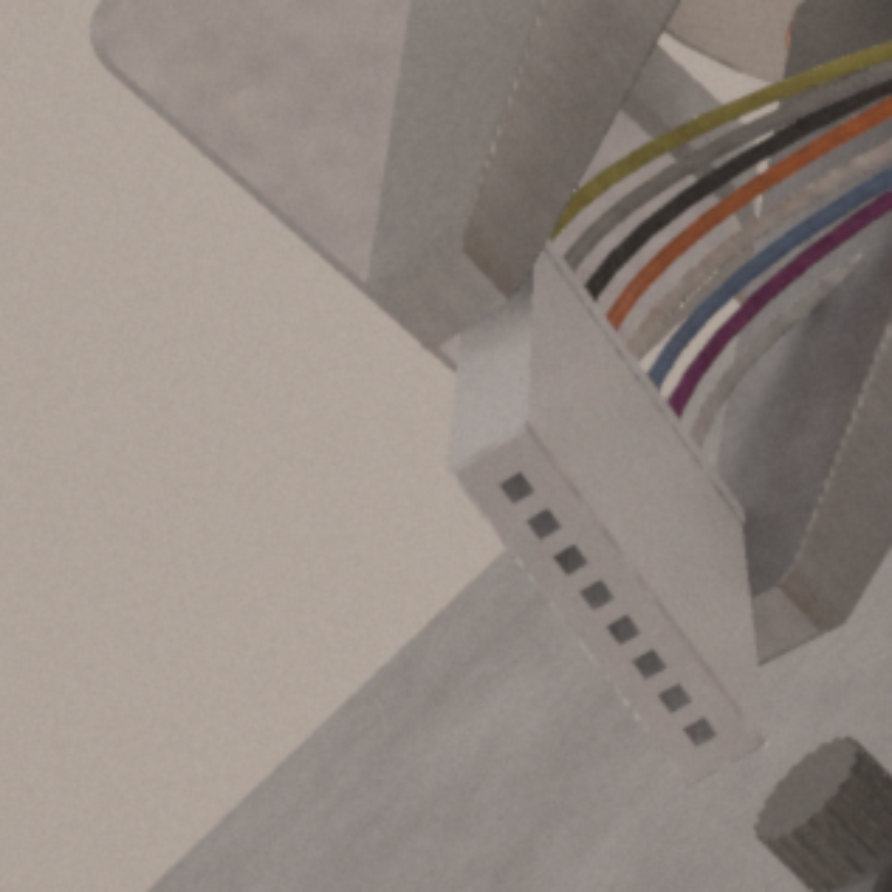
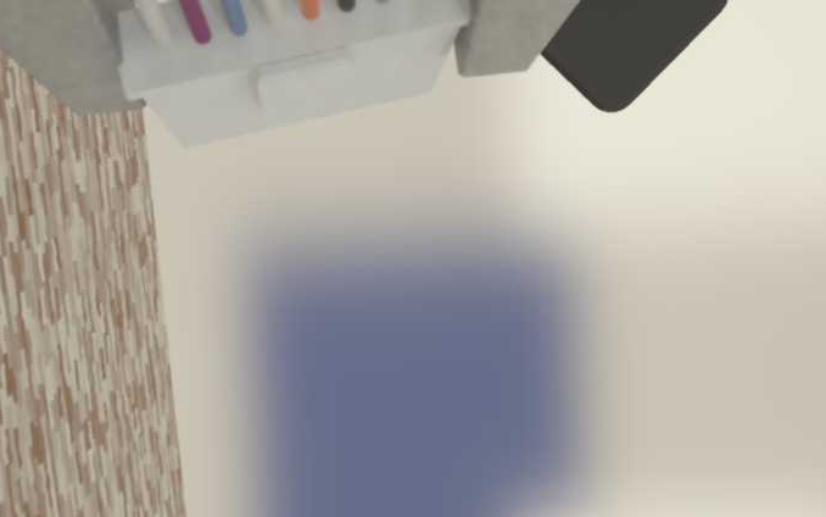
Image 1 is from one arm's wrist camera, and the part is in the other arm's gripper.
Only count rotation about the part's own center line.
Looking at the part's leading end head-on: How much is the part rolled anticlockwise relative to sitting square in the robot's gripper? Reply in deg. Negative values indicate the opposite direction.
-7
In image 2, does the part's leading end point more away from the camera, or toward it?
away
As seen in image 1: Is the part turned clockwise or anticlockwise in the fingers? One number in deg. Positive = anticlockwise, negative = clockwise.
-7
